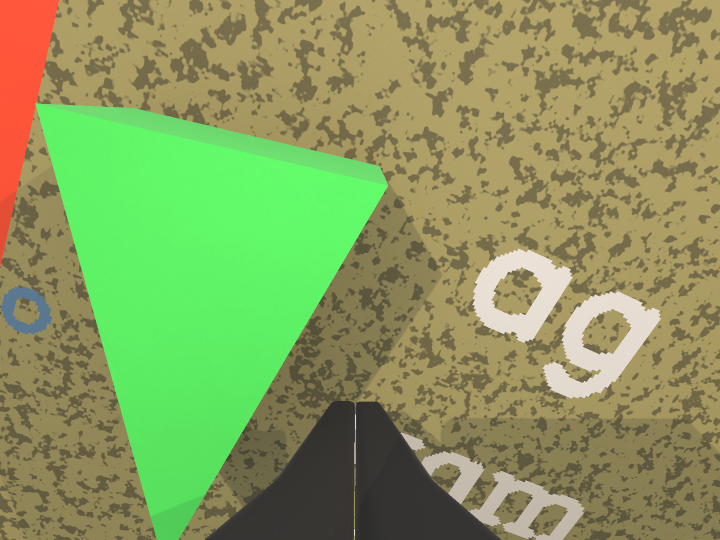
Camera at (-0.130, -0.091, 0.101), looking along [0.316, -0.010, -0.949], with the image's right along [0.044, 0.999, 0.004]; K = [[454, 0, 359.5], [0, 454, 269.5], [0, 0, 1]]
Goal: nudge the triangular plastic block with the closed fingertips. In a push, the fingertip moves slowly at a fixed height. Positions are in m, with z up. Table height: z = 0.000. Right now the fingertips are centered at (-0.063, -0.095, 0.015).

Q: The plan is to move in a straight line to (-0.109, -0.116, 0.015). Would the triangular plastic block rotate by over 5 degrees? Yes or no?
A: Yes

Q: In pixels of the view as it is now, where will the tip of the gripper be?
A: (239, 239)

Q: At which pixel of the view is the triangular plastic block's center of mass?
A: (221, 285)

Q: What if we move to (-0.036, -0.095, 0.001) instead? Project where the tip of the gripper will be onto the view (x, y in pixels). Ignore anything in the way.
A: (360, 478)
